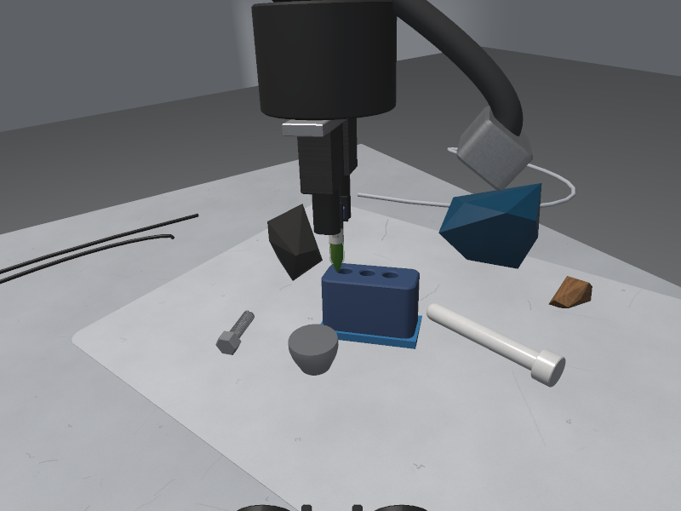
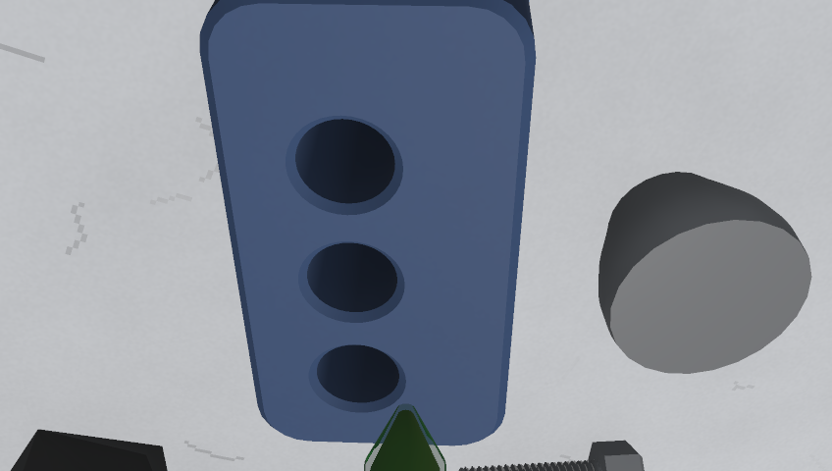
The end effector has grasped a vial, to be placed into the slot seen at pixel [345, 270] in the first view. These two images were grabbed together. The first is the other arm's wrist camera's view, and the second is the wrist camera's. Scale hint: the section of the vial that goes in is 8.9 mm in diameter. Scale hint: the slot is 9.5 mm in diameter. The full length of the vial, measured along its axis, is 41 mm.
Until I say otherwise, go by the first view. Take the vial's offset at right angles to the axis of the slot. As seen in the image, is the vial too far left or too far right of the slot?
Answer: Too far left
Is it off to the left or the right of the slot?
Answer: left
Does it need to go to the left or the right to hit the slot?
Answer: right
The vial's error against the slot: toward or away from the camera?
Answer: Toward
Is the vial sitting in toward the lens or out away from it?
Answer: in
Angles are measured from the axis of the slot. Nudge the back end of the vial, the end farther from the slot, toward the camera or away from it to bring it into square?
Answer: Away from it
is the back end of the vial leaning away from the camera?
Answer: no
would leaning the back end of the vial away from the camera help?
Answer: yes
